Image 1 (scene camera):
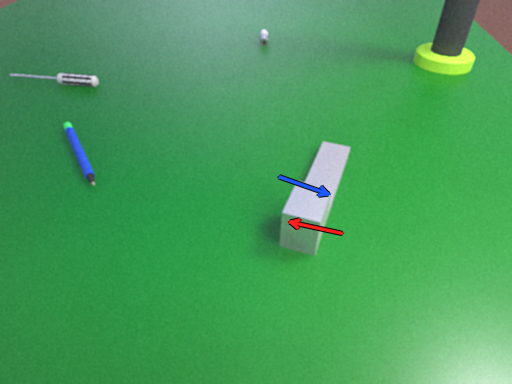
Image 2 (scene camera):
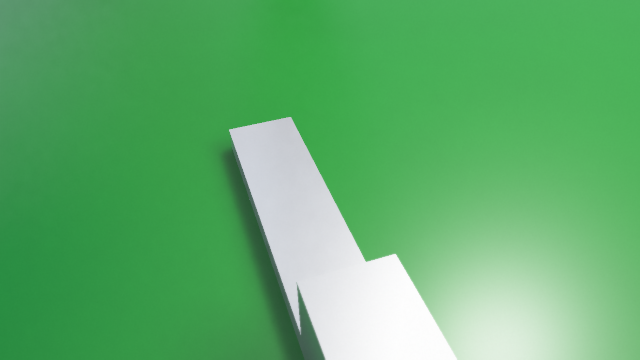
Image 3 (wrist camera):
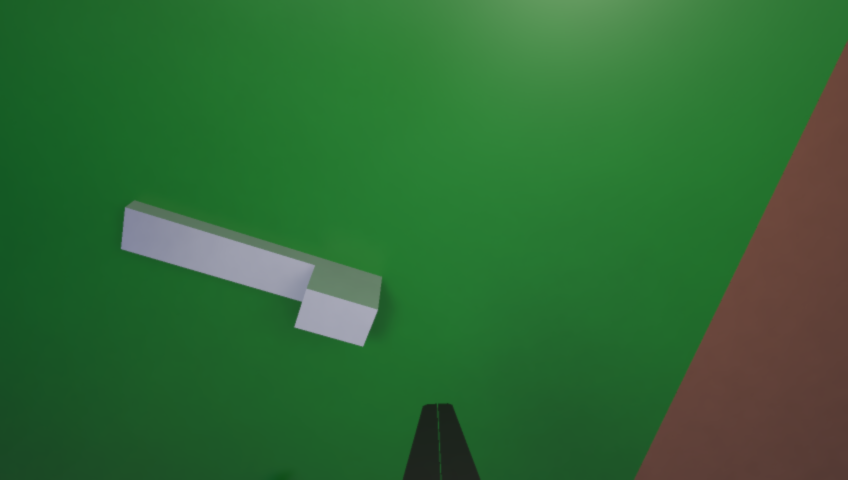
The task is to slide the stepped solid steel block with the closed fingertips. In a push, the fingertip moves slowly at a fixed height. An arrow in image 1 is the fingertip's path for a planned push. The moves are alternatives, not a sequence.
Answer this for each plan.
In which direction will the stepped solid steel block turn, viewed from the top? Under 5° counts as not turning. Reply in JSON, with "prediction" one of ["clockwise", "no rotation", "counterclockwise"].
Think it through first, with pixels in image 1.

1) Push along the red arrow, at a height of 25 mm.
Center of mass: (314, 198)
Path: (341, 233) to (290, 222)
Looking along the push, its line passes 50 mm left of the center of mass.
Pushing on the left turns it clockwise.
Answer: {"prediction": "clockwise"}

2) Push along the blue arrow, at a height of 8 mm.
Center of mass: (314, 198)
Path: (279, 177) to (327, 193)
Looking along the push, its line passes 18 mm left of the center of mass.
Pushing on the left turns it clockwise.
Answer: {"prediction": "clockwise"}
